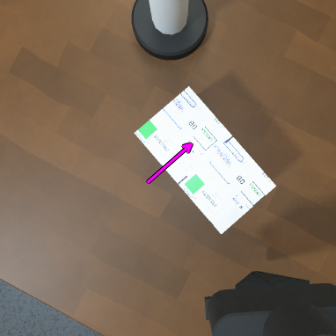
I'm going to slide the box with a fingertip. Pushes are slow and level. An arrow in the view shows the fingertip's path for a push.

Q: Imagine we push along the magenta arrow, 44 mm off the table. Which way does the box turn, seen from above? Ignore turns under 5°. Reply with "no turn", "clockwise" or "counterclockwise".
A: clockwise
